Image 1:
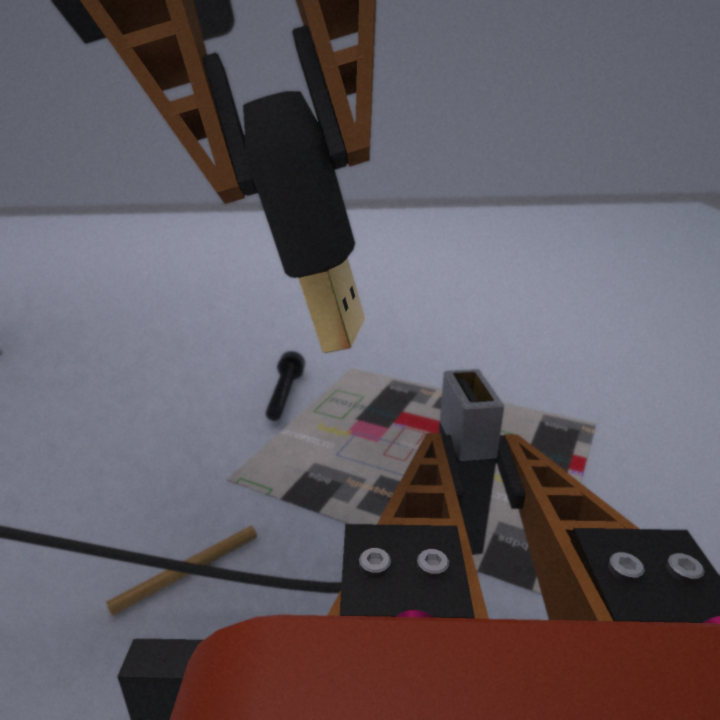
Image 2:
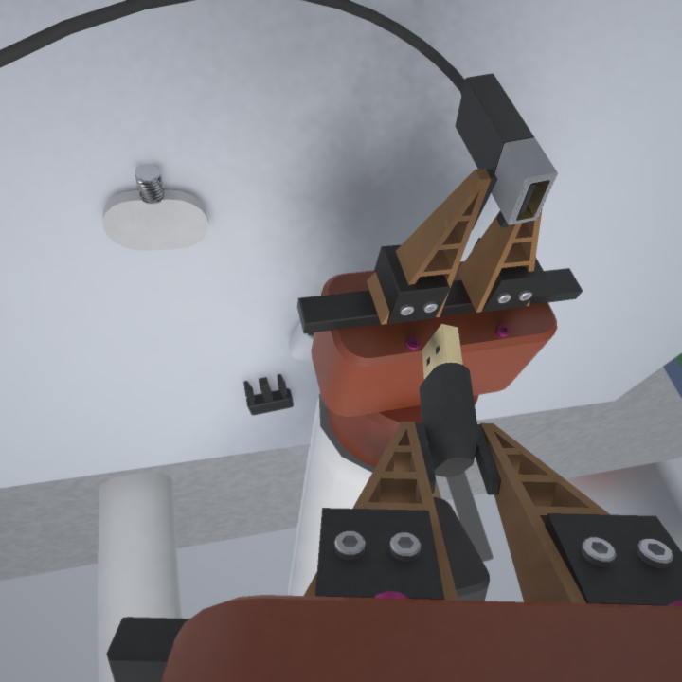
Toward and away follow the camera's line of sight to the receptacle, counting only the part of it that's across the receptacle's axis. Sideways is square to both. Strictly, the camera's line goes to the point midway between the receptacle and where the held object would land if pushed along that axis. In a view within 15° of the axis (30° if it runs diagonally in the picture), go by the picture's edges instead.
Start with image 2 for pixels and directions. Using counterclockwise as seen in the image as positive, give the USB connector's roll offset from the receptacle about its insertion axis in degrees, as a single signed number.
-18
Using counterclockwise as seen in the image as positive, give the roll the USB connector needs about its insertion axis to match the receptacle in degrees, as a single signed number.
18
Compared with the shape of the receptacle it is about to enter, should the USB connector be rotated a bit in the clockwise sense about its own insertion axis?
No
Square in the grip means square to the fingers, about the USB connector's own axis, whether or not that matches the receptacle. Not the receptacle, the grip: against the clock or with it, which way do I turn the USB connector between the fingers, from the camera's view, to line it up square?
against
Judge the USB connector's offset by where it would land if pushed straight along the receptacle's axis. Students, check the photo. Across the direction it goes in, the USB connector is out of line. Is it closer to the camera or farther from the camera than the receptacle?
Farther
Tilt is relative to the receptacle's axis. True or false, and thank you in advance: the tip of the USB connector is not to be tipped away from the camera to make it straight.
True
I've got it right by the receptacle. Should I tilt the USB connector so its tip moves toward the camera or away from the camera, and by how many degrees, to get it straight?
Tip toward the camera, 13°
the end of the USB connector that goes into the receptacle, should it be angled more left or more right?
left
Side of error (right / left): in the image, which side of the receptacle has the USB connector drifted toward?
Left
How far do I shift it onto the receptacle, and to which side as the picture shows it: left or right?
34 mm to the right
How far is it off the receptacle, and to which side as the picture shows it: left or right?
34 mm to the left
